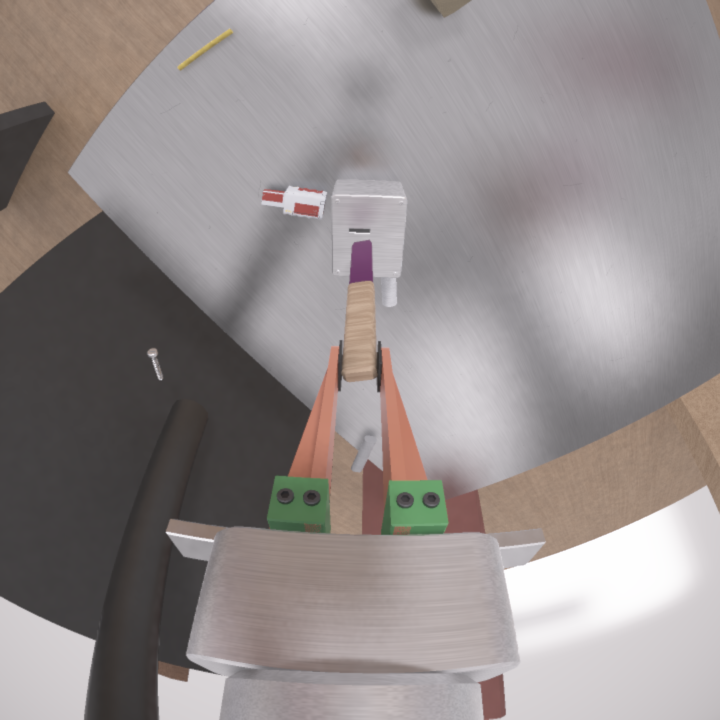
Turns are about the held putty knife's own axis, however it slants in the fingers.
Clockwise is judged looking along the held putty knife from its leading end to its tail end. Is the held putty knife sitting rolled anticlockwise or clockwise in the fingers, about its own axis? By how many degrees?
12 degrees clockwise
